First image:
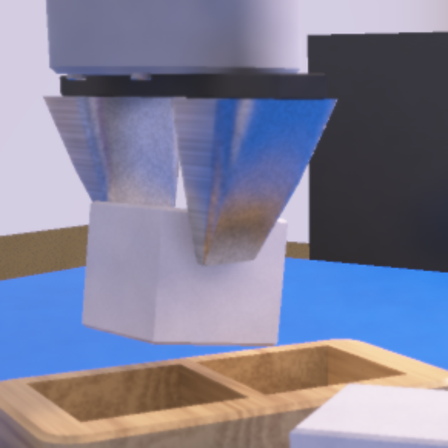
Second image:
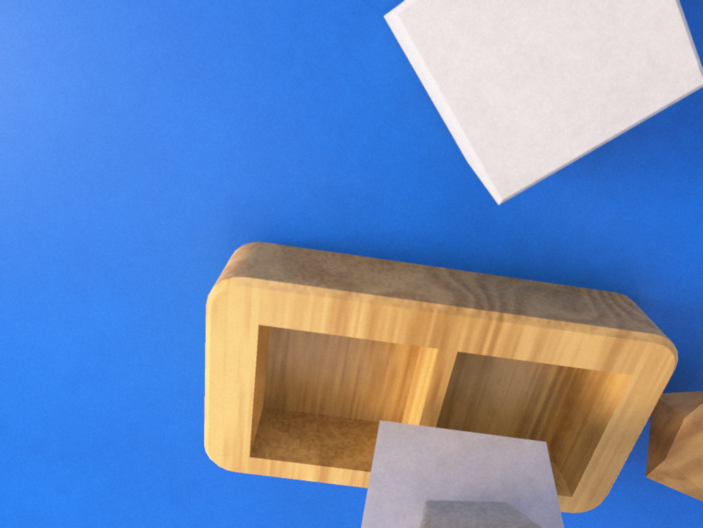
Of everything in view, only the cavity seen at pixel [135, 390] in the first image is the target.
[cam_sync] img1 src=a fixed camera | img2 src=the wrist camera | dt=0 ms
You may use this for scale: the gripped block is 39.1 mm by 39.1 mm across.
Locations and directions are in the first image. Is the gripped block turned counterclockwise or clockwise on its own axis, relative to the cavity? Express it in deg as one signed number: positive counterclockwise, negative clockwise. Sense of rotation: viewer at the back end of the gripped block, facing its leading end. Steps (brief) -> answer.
Across its leading end, its midline runs from [118, 335] to [234, 338]
Matched to the cavity, that would run from [114, 334] to [239, 339]
So it's rolled about 8° counterclockwise
Answer: 8
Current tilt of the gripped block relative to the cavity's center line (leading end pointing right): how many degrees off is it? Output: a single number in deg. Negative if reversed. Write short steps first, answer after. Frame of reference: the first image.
Leading end at [178, 336]
30 mm back along its center line: [187, 228]
If it were straight, that would be at [175, 228]
The difference has a component of 12.5 px right
At about 3.7 px/mm, that's 12.5 / 3.7 = 3.4 mm
Its back end leans asin(3.4 / 30) = 7° that way, so its leading end points left
Answer: -7
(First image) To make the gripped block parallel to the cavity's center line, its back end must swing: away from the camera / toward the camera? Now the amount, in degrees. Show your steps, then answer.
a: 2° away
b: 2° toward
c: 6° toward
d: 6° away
If it were straight, the gripped block would be seen about 78° from end-on
It's seen about 84° from end-on
Its back end leans 84 - 78 = 6° away from the camera, so its leading end points toward the camera
Answer: c
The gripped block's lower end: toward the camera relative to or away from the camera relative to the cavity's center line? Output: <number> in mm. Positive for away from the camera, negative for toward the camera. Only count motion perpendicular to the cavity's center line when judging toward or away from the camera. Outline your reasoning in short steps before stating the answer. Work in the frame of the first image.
The first image: leading end at [178, 336], cavity at [135, 390]
The second image: leading end at [453, 482], cavity at [519, 430]
Let g be the gap along the axis, d the offset away from the first image's camera, and s the offset to the right in the first image
s ≈ 12.2 mm
In the first image it looks 14.3 mm out along the axis: 0.97 g + 0.24 d = 14.3
In the second image it looks -20.5 mm across the axis (right is positive): -0.8 d - 0.6 s = -20.5
Solving: g = 10.7 mm, d = 16.5 mm
Answer: 16.5
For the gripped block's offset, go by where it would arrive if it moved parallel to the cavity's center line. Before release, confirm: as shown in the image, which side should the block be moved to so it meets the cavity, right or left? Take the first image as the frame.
Left
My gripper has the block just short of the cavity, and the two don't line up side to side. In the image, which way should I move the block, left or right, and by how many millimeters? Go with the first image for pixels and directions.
Left, 12.2 mm
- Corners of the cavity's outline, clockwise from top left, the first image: [25, 383], [180, 363], [249, 397], [80, 422]
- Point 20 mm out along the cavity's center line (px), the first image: [132, 316]
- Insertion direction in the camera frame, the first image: [0.00, 0.97, 0.23]
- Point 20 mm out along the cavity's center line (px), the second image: [542, 493]
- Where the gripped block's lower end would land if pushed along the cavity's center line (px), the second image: [447, 451]
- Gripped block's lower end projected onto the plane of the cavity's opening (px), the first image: [180, 374]
